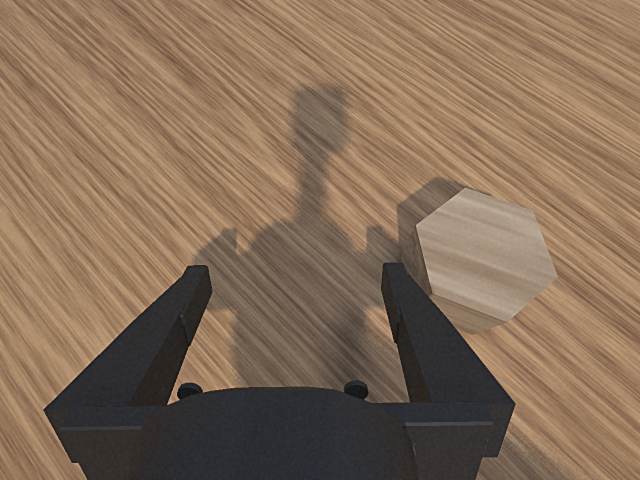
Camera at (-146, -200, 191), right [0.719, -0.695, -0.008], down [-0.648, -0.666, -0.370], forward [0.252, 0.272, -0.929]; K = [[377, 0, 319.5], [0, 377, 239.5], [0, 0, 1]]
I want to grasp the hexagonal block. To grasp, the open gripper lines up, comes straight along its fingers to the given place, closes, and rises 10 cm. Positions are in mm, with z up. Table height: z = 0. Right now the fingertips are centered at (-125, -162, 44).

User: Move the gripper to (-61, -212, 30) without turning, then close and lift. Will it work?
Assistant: Yes.

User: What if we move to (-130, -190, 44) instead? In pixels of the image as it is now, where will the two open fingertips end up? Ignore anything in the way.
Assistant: (244, 338) and (425, 336)

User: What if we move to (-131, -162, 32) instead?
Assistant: (207, 295) and (368, 293)

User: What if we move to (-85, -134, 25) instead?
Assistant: (249, 195) and (388, 193)

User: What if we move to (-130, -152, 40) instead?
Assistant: (189, 272) and (354, 269)

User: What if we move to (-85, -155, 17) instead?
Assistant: (279, 231) and (416, 229)

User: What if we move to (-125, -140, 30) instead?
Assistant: (189, 253) and (340, 251)
